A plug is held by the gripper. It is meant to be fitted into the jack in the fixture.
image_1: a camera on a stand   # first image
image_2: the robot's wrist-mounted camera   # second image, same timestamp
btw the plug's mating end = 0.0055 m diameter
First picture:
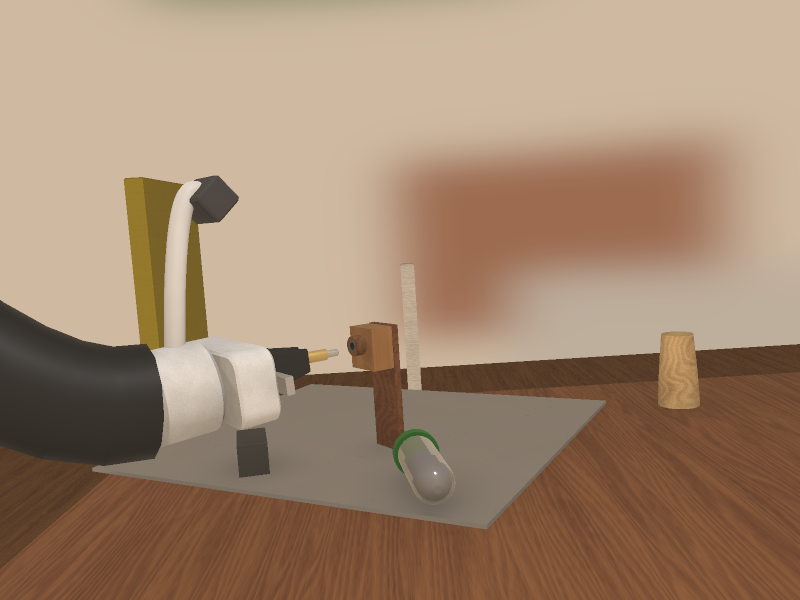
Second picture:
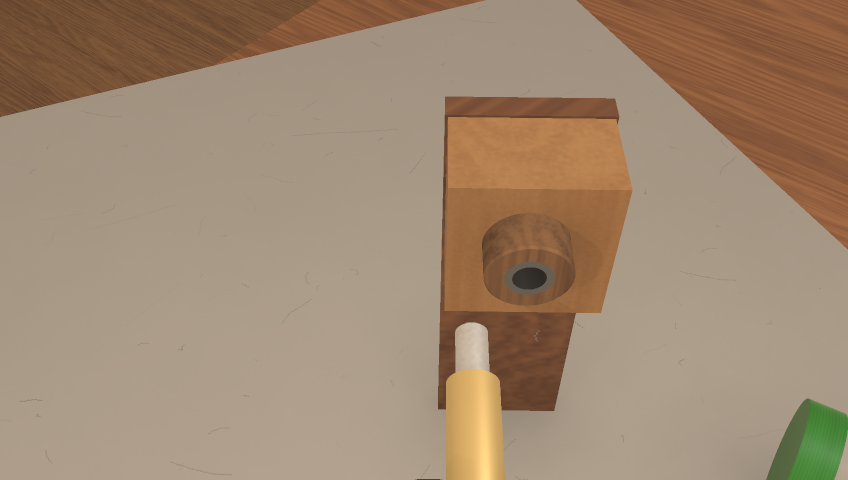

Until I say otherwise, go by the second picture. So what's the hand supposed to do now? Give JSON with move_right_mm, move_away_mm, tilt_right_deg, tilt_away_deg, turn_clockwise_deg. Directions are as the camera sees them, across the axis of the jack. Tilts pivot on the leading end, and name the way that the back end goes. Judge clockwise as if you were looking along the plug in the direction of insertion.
{"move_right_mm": 10.3, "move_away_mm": -3.4, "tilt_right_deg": 0, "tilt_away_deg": 0, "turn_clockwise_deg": 0}
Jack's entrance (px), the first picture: (352, 346)
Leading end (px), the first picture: (337, 352)
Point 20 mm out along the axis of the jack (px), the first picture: (330, 350)
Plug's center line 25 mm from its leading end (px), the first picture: (309, 357)
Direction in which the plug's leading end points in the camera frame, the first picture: [0.80, -0.11, 0.59]
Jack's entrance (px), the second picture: (529, 278)
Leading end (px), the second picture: (471, 328)
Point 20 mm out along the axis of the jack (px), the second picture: (538, 377)
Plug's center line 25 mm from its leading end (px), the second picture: (475, 465)
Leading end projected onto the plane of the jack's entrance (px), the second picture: (470, 294)
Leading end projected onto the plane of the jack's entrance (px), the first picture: (345, 350)
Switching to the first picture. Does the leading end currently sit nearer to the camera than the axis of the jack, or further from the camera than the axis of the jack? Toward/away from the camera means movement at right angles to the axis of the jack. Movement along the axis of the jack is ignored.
Further
